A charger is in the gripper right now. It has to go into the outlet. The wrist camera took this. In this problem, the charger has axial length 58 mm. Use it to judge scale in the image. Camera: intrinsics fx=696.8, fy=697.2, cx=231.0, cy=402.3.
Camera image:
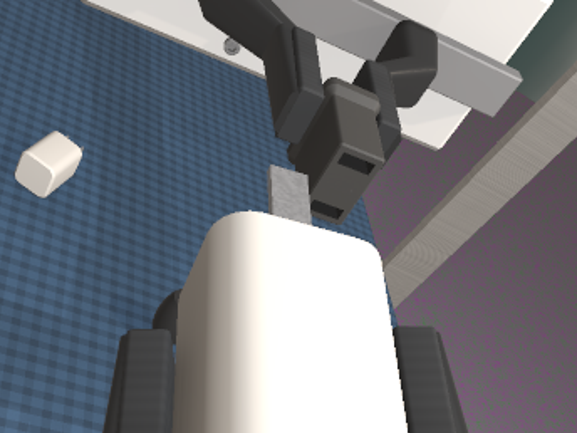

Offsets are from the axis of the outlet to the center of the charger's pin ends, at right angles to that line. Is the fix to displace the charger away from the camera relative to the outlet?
Yes

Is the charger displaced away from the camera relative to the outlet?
No

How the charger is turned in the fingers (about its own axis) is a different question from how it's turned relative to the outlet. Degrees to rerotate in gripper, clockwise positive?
-20°

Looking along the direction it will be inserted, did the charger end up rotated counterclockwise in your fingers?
No

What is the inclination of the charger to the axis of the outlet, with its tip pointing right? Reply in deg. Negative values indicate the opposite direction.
+1

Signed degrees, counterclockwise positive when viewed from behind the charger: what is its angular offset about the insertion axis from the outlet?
+4

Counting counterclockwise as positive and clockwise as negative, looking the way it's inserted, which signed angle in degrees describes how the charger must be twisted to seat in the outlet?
-4°

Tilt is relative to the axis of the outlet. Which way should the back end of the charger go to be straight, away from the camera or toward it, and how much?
Toward the camera, 4 degrees.

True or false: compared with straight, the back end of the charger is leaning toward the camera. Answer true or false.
false

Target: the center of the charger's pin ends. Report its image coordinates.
(271, 201)

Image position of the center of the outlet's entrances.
(340, 187)

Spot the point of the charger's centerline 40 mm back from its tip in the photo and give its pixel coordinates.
(281, 406)

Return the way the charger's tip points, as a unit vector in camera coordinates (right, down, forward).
[0.00, -0.85, 0.53]

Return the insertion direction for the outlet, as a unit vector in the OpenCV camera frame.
[0.00, -0.81, 0.59]

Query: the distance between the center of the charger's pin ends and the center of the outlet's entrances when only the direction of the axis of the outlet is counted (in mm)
29.5 mm

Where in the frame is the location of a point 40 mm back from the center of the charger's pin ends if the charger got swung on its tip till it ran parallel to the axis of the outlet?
(283, 394)

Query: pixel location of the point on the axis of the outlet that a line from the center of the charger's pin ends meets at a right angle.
(355, 286)

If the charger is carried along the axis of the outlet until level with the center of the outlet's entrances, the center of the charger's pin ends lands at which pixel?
(266, 101)
